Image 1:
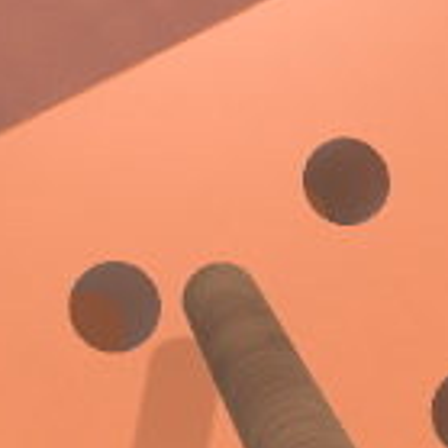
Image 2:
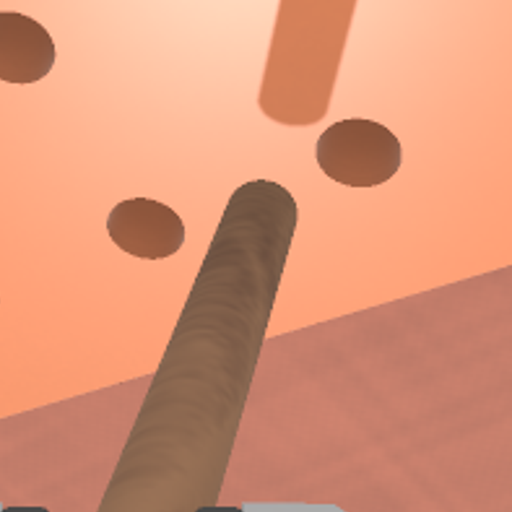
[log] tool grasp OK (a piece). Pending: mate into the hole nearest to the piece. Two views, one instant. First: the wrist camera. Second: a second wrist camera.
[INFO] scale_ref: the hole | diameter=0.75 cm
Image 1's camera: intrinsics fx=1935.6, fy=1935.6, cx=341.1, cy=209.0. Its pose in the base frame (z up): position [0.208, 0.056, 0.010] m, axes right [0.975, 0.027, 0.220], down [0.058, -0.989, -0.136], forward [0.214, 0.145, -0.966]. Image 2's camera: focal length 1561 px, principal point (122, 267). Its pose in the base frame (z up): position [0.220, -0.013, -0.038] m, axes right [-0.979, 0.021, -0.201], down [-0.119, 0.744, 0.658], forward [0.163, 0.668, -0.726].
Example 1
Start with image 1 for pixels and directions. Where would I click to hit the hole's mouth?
(114, 307)
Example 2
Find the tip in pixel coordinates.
(219, 297)
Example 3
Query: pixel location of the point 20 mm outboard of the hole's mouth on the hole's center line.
(144, 282)
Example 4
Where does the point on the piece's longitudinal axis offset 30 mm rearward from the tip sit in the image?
(284, 422)
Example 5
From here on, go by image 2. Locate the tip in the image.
(262, 211)
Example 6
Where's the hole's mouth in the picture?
(358, 153)
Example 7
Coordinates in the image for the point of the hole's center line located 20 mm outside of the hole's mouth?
(335, 308)
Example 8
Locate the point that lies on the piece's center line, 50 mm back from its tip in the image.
(158, 506)
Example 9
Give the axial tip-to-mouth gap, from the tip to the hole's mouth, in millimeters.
8.9 mm
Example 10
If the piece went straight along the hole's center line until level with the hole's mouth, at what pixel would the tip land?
(276, 147)
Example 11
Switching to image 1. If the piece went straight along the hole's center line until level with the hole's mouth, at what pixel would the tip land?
(202, 307)
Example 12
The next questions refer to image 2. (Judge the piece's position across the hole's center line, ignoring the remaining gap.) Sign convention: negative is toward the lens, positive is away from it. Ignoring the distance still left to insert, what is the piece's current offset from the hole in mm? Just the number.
0.9
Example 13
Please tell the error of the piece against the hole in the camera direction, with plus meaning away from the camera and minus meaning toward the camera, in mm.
+0.9 mm
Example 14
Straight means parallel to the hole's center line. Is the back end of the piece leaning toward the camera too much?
Yes
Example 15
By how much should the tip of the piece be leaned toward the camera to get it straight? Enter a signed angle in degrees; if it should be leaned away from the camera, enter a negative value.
20.5°
